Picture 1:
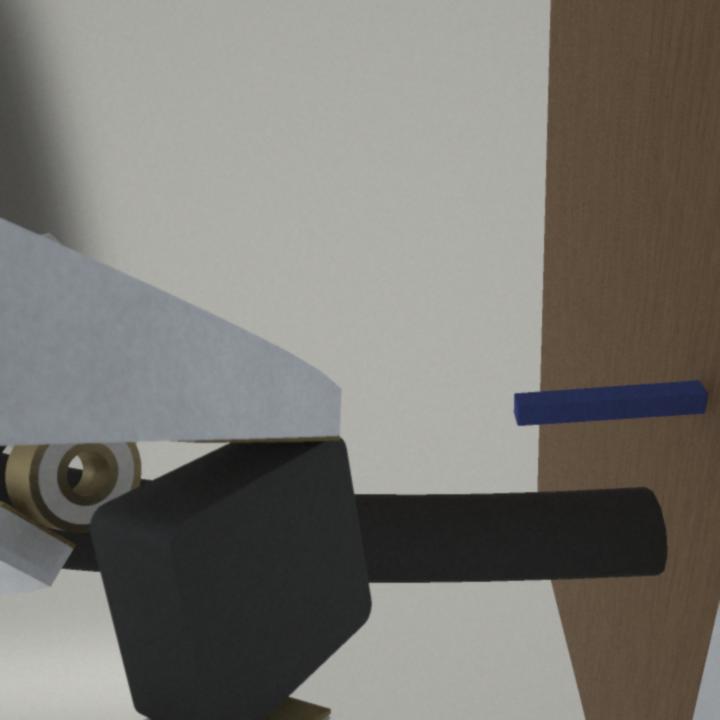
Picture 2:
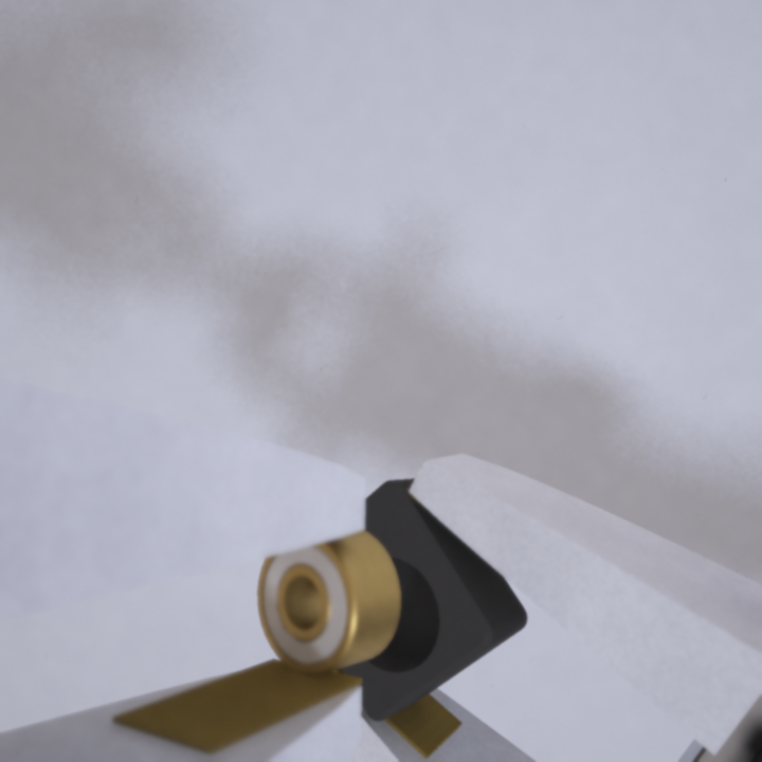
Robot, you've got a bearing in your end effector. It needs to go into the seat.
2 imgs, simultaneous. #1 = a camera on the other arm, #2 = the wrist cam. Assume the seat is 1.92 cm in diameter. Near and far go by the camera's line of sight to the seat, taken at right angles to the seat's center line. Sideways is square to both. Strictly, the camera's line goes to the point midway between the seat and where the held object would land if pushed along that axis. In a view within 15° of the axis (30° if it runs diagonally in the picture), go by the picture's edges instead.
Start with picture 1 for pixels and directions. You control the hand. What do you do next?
Tilt the bearing's tail end 7° toward the camera, pivoting on its leading end. Shift the bearing 9.9 mm down in the image and 4.7 mm away from the camera. Then push it straight in.
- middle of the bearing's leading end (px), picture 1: [88, 473]
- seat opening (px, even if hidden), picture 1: [189, 567]
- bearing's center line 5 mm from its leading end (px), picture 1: [74, 472]
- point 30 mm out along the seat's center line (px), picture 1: [69, 534]
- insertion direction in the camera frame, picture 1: [0.80, 0.01, -0.60]
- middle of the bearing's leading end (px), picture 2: [349, 592]
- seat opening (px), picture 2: [389, 614]
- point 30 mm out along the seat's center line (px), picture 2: [275, 654]
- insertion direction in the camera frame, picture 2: [0.53, 0.08, 0.84]
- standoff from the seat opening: 23.1 mm
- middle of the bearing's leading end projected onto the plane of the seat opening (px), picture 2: [428, 570]
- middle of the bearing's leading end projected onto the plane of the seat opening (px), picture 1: [184, 490]
